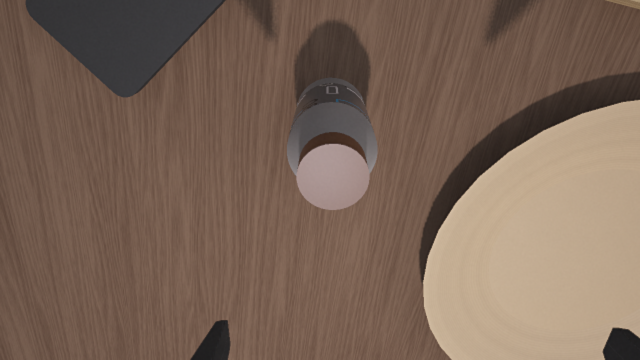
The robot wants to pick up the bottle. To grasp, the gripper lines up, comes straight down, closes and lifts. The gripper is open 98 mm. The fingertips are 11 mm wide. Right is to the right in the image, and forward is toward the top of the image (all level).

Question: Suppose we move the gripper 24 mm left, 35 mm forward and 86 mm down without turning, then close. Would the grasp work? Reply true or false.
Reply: false

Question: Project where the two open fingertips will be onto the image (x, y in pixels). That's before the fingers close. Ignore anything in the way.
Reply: (208, 109) and (443, 113)

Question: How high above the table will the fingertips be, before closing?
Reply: 67 mm

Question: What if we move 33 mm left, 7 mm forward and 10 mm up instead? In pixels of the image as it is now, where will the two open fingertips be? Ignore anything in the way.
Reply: (74, 341) and (500, 349)

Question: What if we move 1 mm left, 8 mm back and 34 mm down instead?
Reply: (249, 274) and (534, 279)

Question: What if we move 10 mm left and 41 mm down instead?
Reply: (227, 241) and (504, 246)
